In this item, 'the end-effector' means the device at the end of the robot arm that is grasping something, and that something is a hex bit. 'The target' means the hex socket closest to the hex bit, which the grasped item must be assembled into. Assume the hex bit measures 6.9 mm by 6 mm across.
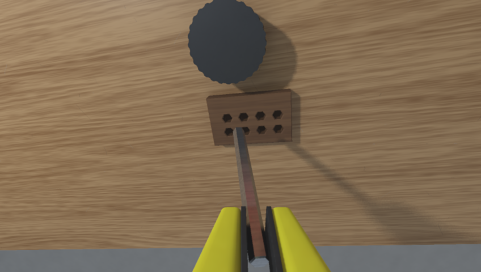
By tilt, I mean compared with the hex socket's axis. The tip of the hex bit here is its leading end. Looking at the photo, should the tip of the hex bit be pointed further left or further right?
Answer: It should be pointed further right.
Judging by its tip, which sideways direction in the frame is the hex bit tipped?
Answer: Left
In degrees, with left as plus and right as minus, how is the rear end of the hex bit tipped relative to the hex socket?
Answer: -13.0°
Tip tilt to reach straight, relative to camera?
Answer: 4.5° away from the camera.
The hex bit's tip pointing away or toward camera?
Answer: toward
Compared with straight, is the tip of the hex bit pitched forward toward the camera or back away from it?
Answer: The tip is pitched forward toward the camera.
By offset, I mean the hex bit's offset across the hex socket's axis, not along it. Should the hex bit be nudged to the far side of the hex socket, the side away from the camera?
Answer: Yes
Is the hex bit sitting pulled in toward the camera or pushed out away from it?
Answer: Pulled in toward the camera, 3.1 mm.
